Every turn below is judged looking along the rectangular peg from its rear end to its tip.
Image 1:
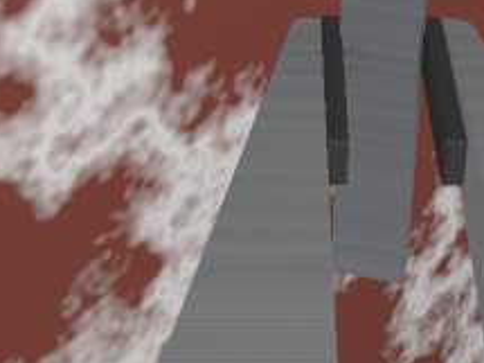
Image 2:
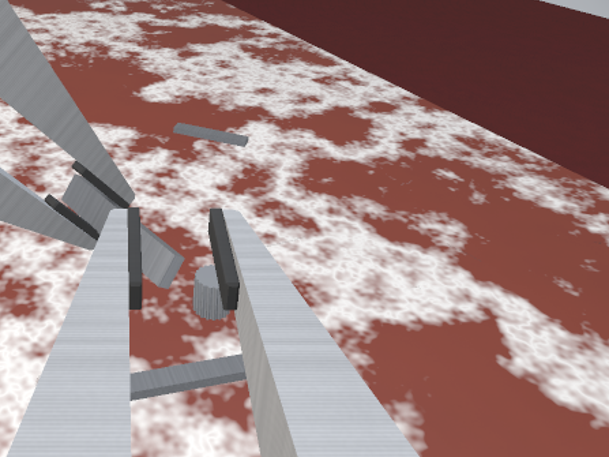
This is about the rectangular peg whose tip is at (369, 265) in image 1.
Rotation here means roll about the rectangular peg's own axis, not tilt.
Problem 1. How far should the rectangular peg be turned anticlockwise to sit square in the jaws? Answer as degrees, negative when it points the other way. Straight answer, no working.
14
